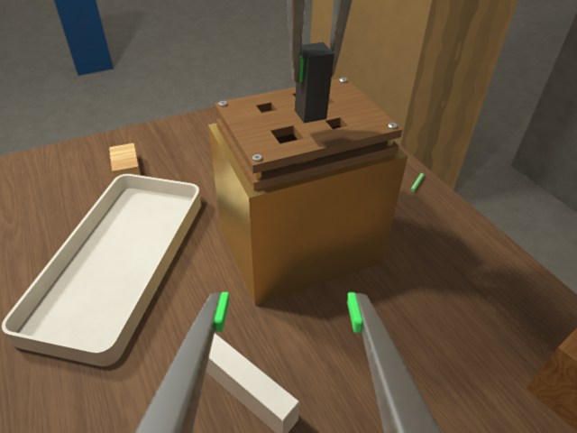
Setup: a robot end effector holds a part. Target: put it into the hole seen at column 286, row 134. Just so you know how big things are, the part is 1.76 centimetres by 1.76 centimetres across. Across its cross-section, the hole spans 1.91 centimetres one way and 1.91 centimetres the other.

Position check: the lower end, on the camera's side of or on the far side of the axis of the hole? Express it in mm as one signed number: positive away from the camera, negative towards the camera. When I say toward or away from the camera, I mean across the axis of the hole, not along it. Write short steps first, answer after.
Lower end at x=310, y=114, hole at x=286, y=134
Gap along the axis ≈ 18.4 mm
Pushed straight in, it lands at x=309, y=136
Its miss has a component of 1.5 px towards the camera
Scale that way ≈ 0.75 px/mm
Offset = 1.5 / 0.75 = 2.0 mm
So: -2.0
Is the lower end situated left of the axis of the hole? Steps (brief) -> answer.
Lower end at x=310, y=114, hole at x=286, y=134
Gap along the axis ≈ 18.4 mm
Pushed straight in, it lands at x=309, y=136
Its miss has a component of 22.6 px right
Scale that way ≈ 1.35 px/mm
Offset = 22.6 / 1.35 = 16.7 mm
So: No
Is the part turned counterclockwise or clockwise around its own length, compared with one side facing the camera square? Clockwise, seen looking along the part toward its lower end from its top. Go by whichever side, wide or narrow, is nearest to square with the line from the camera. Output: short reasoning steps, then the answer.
Across its lower end, its midline runs from x=299, y=116 to x=321, y=112
Square to the camera, that would run from x=298, y=113 to x=322, y=115
So it's rolled about 26° counterclockwise
So: Counterclockwise
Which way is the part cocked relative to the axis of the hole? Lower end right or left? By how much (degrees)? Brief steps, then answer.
Lower end at x=310, y=114
30 mm back along its center line: x=313, y=75
If it were straight, that would be at x=312, y=75
The difference has a component of 1.2 px right
At about 1.5 px/mm, that's 1.2 / 1.5 = 0.8 mm
Its top leans asin(0.8 / 30) = 2° that way, so its lower end points left
So: Left, 2 deg
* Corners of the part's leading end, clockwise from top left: x=294, y=110, x=316, y=106, x=326, y=119, x=303, y=123
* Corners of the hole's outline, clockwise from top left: x=270, y=130, x=293, y=125, x=303, y=138, x=279, y=144
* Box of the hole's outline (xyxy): [270, 125, 303, 144]
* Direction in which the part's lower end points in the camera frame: [-0.04, 0.72, 0.70]
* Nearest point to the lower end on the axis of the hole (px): x=287, y=112
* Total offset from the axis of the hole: 16.9 mm
